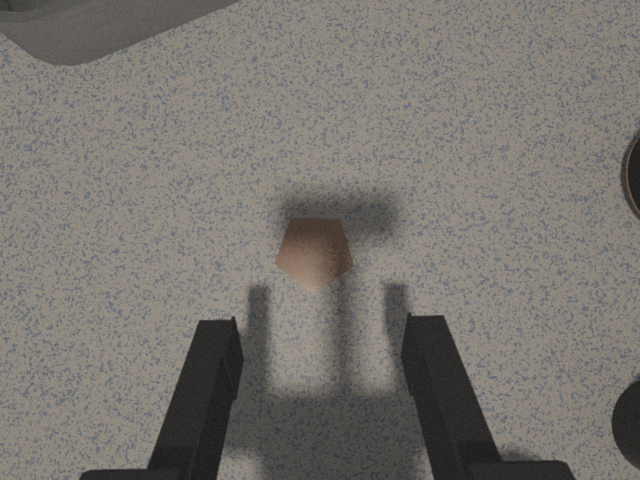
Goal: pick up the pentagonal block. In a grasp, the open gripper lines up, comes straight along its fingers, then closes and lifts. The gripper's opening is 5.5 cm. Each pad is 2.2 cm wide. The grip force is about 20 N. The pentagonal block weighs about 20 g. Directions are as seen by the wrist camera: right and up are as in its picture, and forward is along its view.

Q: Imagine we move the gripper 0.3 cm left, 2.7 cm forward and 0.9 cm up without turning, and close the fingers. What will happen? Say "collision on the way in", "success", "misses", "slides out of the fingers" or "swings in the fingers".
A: misses

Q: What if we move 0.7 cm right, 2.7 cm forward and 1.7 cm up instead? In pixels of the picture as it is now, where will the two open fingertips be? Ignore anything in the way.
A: [272, 279] and [406, 277]

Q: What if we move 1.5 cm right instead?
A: [283, 338] and [447, 335]

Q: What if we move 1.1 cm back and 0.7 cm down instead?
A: [232, 370] and [411, 366]

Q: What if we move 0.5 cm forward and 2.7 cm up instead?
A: [243, 256] and [400, 253]

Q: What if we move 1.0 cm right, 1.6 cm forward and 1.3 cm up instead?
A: [275, 291] and [420, 288]

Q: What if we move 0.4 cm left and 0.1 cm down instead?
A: [228, 341] and [392, 338]

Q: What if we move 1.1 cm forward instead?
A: [247, 329] and [397, 326]
